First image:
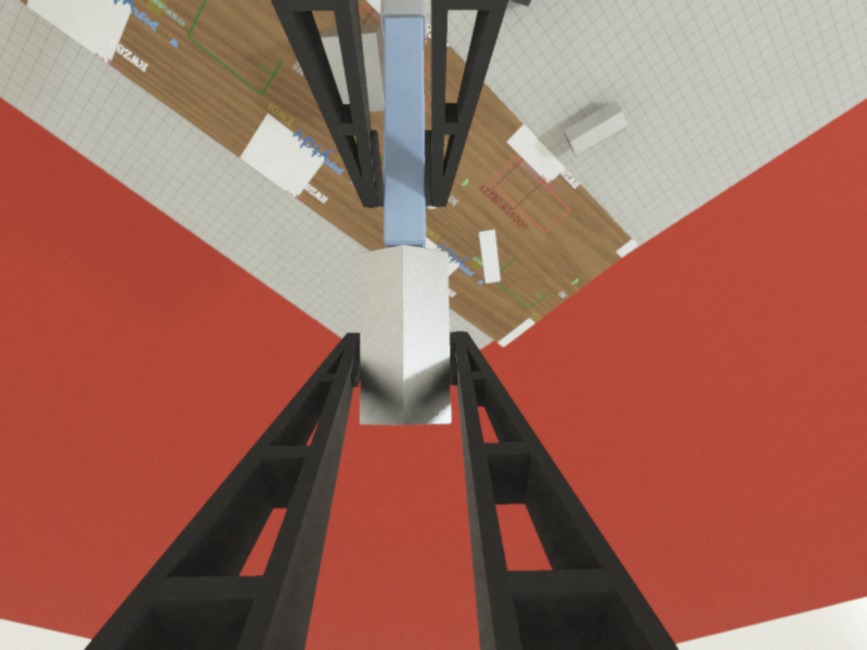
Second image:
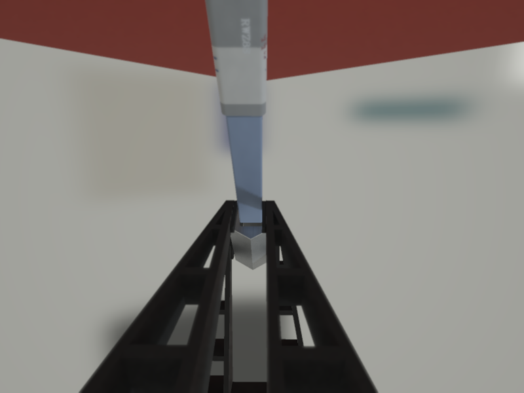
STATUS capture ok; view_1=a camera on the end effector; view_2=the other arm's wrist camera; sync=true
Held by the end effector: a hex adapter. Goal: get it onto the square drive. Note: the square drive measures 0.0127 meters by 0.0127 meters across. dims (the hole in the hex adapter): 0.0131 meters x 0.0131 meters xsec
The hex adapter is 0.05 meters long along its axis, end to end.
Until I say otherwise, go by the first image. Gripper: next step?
It's lined up and straight, so push it straight on.
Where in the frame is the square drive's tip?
x=405, y=249
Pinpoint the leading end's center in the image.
x=405, y=258
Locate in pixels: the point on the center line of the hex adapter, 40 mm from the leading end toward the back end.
x=406, y=387
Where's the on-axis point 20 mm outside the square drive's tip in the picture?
x=406, y=312
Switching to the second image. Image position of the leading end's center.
x=251, y=216
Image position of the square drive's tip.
x=251, y=214
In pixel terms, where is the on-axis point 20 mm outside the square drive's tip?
x=252, y=229
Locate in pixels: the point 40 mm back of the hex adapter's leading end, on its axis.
x=253, y=244
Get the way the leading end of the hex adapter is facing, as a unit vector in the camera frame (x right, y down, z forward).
[0.00, -0.57, -0.82]
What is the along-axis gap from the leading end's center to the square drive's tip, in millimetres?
3 mm
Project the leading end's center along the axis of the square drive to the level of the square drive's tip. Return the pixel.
x=251, y=214
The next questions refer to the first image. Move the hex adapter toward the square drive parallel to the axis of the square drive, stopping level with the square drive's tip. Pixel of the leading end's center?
x=405, y=249
